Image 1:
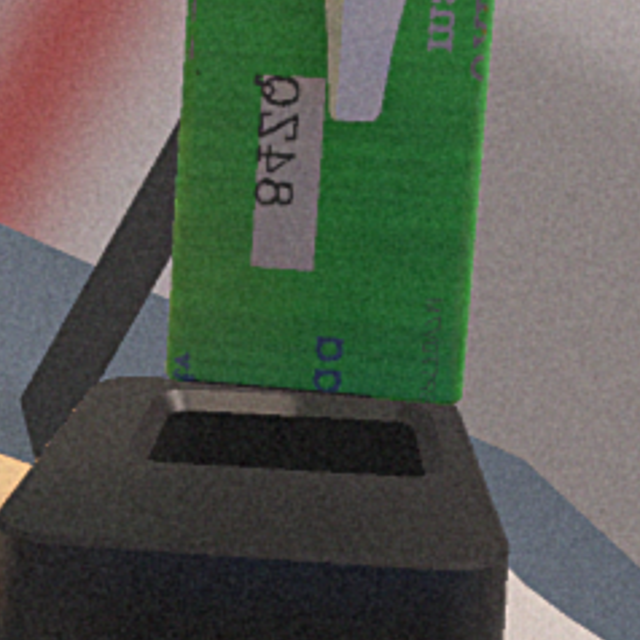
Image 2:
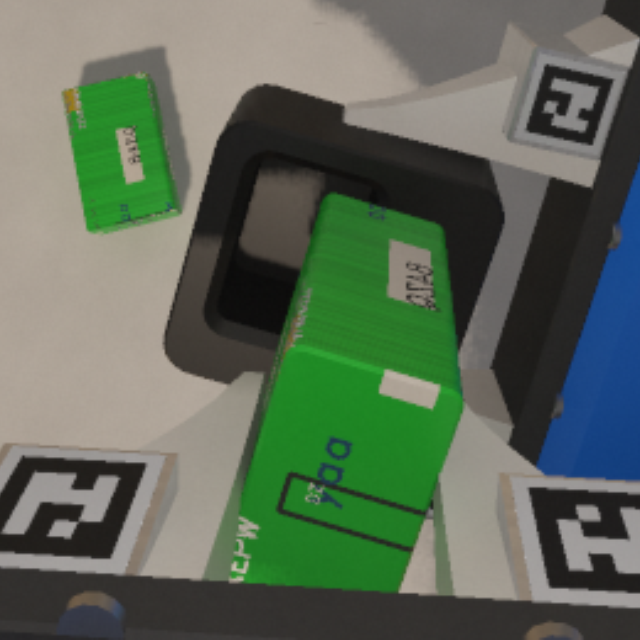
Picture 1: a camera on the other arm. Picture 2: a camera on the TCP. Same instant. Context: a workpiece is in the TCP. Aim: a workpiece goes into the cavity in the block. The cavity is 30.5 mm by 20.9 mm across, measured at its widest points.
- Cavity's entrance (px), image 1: (287, 428)
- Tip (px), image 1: (313, 367)
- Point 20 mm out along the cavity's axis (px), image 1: (293, 258)
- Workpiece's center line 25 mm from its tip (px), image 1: (330, 128)
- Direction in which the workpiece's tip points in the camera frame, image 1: [-0.06, 0.99, 0.08]
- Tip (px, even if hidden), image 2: (359, 292)
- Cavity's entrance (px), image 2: (295, 259)
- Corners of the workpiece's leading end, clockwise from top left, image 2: (327, 192), (443, 227), (389, 388), (278, 354)
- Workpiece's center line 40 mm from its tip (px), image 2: (343, 448)
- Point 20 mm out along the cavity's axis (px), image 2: (281, 321)
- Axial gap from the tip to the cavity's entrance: 10.4 mm
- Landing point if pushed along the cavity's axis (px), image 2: (361, 262)
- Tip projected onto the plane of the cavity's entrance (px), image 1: (310, 464)
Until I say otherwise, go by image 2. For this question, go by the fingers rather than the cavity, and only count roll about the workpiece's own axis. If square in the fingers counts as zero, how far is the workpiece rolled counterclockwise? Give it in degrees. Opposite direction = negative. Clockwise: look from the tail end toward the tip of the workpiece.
-14
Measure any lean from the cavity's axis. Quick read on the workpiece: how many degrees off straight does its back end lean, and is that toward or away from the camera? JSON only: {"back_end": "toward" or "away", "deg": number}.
{"back_end": "toward", "deg": 2}
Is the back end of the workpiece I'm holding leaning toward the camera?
Yes.
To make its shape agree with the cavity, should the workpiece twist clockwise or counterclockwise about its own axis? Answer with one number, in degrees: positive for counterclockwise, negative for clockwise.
0
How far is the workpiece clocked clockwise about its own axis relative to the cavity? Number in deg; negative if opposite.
0
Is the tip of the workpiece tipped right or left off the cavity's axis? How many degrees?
Right, 1 degree
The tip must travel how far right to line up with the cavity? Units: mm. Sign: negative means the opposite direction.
-10.9
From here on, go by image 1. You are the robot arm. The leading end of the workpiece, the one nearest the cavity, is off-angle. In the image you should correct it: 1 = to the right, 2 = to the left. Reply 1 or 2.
1
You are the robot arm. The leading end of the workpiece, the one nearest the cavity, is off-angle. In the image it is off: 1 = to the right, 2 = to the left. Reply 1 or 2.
2
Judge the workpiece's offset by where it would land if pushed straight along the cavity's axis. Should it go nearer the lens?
No
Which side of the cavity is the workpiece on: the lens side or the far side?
the lens side
